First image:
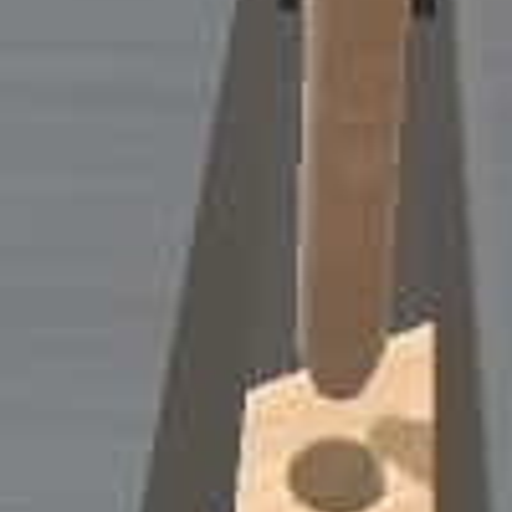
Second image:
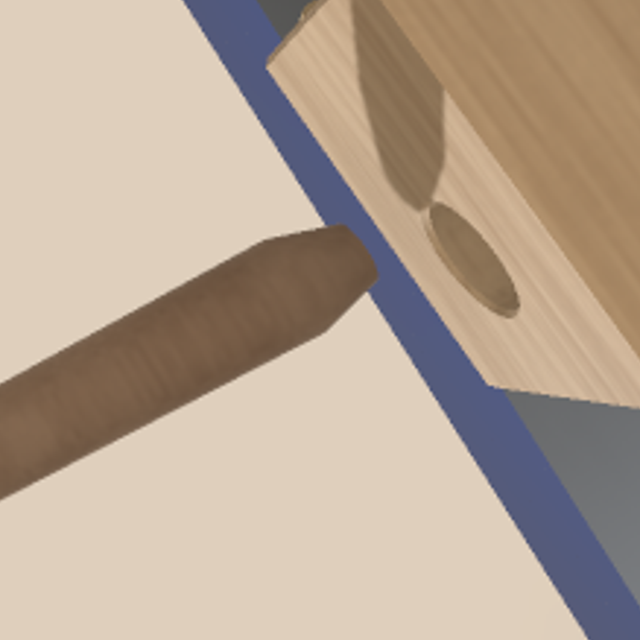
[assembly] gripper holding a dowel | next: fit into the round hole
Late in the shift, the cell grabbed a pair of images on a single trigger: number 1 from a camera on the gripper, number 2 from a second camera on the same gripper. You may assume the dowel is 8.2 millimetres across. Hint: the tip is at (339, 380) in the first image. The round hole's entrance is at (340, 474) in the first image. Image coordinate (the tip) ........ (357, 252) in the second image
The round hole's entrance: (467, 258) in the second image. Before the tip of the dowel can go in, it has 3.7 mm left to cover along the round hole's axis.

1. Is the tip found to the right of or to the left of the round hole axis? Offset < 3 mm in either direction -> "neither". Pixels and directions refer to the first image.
neither

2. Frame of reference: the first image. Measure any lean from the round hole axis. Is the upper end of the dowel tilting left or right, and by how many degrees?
Right, 2 degrees

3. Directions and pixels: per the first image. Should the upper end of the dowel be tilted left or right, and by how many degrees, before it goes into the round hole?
Left, 2 degrees

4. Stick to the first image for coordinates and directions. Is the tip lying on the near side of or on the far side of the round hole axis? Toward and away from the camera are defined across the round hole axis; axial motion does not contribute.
Far side
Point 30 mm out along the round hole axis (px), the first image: (339, 202)
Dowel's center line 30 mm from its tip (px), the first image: (351, 108)
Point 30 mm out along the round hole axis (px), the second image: (66, 480)
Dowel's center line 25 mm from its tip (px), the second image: (50, 415)
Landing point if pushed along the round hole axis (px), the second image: (405, 224)
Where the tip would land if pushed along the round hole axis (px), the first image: (339, 411)

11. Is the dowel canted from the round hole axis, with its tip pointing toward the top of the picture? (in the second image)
No

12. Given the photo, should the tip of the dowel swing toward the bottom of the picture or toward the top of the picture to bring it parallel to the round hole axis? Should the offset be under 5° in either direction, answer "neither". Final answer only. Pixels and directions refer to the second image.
neither

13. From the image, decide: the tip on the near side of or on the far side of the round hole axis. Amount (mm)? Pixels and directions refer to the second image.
Far side, 6 mm

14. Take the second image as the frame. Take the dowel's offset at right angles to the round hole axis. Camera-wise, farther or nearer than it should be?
Farther
